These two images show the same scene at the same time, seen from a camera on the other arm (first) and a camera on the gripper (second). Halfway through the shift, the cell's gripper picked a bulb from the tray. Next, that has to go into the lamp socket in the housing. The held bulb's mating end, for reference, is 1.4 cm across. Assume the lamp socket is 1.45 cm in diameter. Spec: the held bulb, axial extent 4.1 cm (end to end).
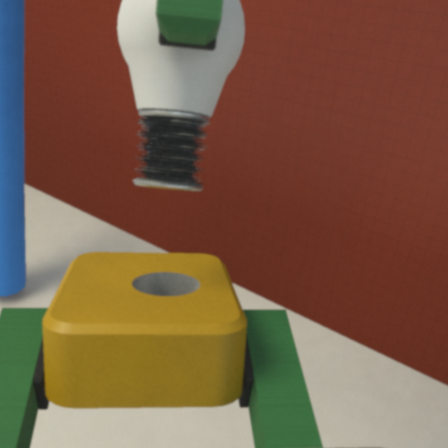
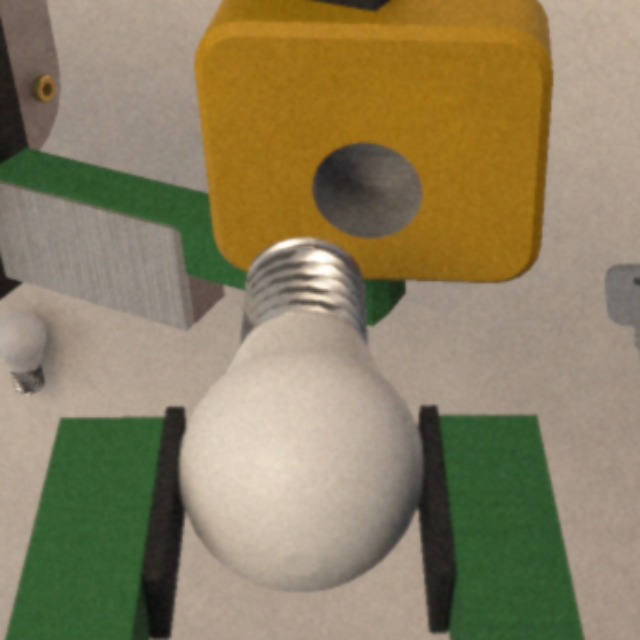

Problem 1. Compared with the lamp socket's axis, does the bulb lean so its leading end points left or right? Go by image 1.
Left
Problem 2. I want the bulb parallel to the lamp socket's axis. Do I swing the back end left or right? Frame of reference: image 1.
Left
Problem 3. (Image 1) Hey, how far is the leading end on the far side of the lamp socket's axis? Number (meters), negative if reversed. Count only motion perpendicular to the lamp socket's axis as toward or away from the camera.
-0.0051
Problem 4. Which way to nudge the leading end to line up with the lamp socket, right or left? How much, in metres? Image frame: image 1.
Right, 0.0001 m
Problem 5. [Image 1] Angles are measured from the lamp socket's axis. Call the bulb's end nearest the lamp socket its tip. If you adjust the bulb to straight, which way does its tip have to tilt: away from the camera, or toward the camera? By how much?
Away from the camera, 8 degrees
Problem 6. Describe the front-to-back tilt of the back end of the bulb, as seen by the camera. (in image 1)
Leaning away from the camera
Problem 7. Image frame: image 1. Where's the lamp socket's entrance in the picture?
[166, 283]
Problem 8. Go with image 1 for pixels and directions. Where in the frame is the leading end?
[168, 187]
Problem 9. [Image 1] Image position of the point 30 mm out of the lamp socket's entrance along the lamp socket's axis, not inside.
[169, 141]
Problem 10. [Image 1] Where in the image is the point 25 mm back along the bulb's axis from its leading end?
[179, 53]
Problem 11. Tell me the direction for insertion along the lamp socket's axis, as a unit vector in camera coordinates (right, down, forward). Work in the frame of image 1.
[-0.04, 0.96, 0.27]
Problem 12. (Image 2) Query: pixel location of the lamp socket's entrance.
[367, 191]
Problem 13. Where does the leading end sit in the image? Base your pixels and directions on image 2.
[305, 282]
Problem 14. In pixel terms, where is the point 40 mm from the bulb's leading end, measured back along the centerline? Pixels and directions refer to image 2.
[301, 559]
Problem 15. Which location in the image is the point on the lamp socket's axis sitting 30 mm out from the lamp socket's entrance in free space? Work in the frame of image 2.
[340, 328]
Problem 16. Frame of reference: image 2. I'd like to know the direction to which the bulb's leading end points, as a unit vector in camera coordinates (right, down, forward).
[-0.07, -0.62, 0.78]
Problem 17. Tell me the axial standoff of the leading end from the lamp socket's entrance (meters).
0.0216 m
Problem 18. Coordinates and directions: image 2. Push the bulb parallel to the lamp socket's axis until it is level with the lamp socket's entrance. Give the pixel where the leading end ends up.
[328, 189]
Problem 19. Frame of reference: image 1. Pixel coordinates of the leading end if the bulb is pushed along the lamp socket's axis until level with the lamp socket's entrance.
[165, 292]
